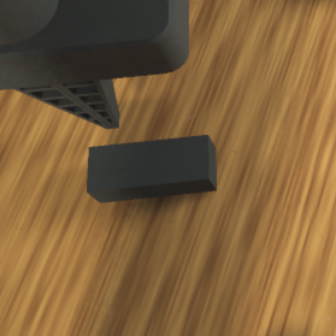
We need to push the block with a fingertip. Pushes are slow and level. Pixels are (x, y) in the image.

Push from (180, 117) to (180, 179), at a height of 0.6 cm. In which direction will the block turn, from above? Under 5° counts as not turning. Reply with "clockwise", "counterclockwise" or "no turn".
clockwise
